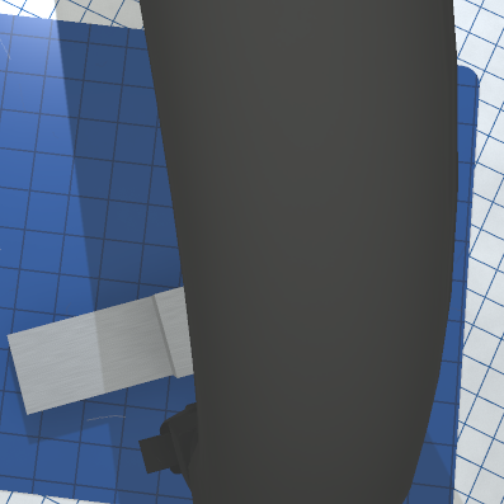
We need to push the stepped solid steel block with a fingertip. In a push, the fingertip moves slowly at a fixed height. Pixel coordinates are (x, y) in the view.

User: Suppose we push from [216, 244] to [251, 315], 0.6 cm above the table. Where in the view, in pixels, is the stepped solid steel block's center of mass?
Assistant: [167, 334]

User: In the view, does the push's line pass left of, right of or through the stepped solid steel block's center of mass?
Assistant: Right of it

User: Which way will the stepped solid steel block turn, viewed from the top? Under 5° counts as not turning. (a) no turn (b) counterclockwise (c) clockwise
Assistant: c
